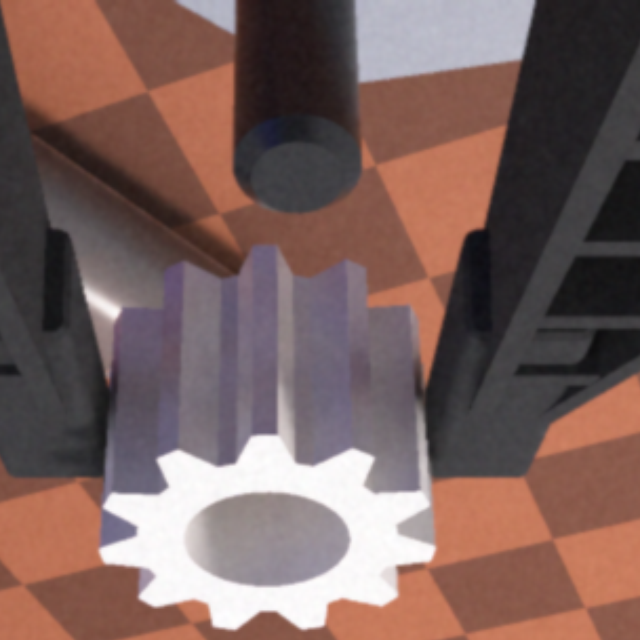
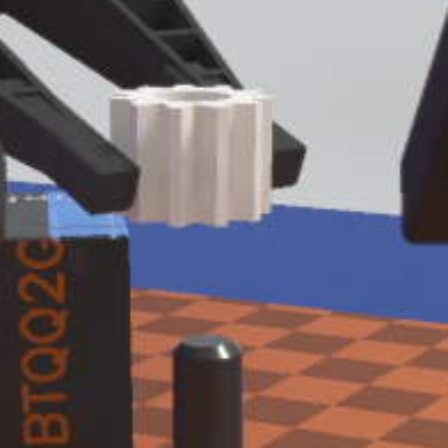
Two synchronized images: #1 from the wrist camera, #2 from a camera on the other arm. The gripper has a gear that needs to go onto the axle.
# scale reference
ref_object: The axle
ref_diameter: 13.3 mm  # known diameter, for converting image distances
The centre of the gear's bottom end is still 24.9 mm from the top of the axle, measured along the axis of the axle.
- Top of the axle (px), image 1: [297, 178]
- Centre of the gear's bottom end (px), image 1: [266, 357]
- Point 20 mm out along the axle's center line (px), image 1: [299, 324]
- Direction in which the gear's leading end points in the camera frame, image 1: [0.00, -0.84, 0.54]
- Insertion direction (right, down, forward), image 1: [0.00, -0.83, 0.56]
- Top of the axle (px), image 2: [207, 340]
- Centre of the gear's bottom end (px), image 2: [190, 210]
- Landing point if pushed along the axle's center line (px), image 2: [191, 342]
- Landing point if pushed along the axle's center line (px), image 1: [266, 173]

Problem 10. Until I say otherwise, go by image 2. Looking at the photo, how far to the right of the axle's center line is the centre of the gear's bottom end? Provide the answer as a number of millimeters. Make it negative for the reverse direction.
-2.9

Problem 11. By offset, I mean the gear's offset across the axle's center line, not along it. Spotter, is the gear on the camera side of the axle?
Yes

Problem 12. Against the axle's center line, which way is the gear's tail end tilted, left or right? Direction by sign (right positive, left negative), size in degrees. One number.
1

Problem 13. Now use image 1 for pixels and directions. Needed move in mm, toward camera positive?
-0.8 mm

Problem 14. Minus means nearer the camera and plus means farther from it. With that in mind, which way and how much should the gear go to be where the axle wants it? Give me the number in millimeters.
+0.8 mm
